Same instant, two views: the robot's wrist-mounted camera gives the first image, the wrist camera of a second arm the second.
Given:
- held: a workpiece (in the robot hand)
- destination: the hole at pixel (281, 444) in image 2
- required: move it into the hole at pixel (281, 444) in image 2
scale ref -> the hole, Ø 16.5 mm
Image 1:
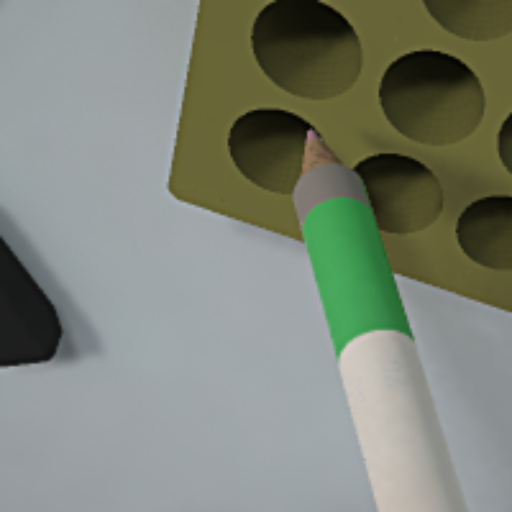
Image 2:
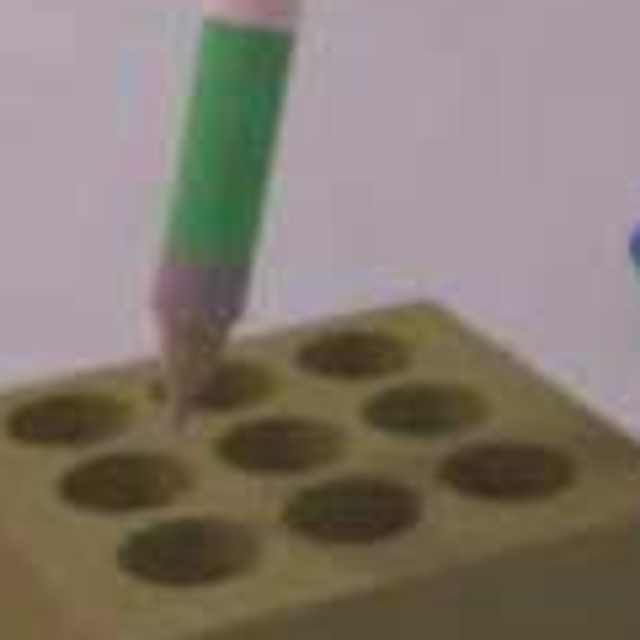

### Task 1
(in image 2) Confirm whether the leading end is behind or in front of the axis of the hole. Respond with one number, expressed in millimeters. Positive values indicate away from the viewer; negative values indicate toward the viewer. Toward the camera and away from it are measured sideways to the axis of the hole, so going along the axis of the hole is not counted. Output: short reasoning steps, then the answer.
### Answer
Image 2: leading end at [173, 434], hole at [281, 444]
Image 1: leading end at [311, 132], hole at [432, 99]
Let g be the gap along the axis, d the offset away from image 2's camera, and s the offset to the right in image 2
s ≈ -12.4 mm
In image 2 it looks 1.8 mm out along the axis: 0.9 g + 0.43 d + 0.01 s = 1.8
In image 1 it looks 7.8 mm out along the axis: 0.58 g - 0.67 d + 0.46 s = 7.8
Solving: g = 8.3 mm, d = -12.9 mm
=> -12.9
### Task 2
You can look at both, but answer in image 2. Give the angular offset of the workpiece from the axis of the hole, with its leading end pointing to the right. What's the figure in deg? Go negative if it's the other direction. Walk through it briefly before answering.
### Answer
Leading end at [173, 434]
30 mm back along its center line: [222, 174]
If it were straight, that would be at [157, 183]
The difference has a component of 64.9 px to the right
At about 9.13 px/mm, that's 64.9 / 9.13 = 7.1 mm
Its rear end leans asin(7.1 / 30) = 14° that way, so its leading end points to the left
=> -14
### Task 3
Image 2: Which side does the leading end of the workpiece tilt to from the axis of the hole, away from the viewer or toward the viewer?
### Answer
Toward
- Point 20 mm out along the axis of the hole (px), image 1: [421, 185]
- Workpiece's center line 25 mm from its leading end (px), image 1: [344, 244]
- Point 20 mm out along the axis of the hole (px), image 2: [274, 289]
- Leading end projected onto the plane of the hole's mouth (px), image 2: [178, 499]
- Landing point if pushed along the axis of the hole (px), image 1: [318, 98]
